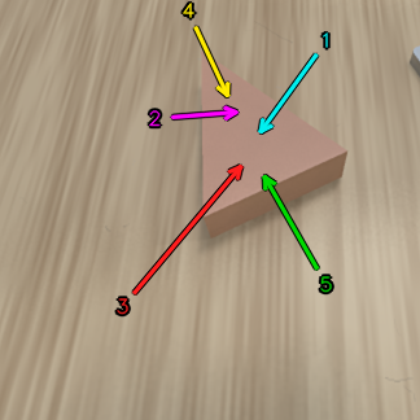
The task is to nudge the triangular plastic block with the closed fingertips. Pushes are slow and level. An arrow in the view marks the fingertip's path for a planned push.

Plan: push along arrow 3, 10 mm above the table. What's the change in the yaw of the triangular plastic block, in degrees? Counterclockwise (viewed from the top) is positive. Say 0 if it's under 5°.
32
